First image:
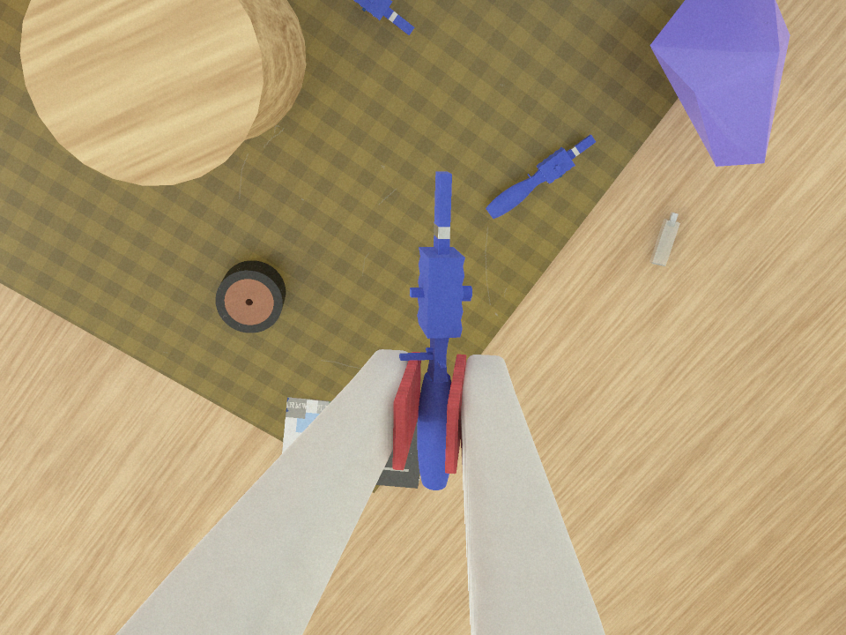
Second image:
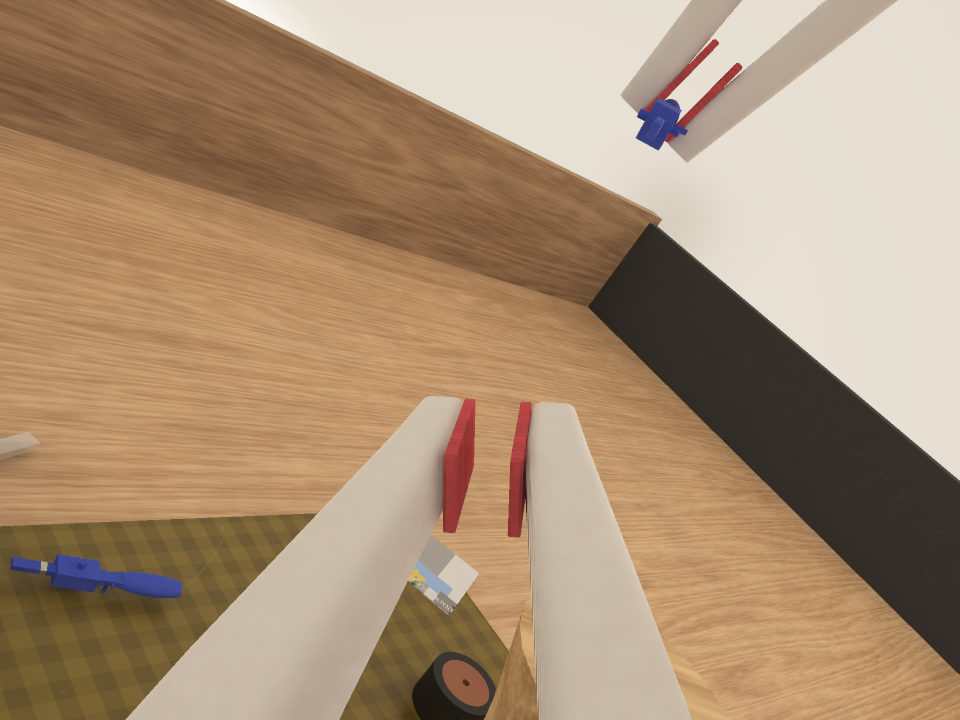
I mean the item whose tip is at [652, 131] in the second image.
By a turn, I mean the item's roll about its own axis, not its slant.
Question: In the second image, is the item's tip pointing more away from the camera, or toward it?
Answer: toward
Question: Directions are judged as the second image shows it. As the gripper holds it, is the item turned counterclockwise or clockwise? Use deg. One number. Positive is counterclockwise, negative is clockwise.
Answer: +16
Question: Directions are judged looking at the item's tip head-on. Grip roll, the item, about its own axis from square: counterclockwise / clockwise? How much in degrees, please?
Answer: 16° counterclockwise
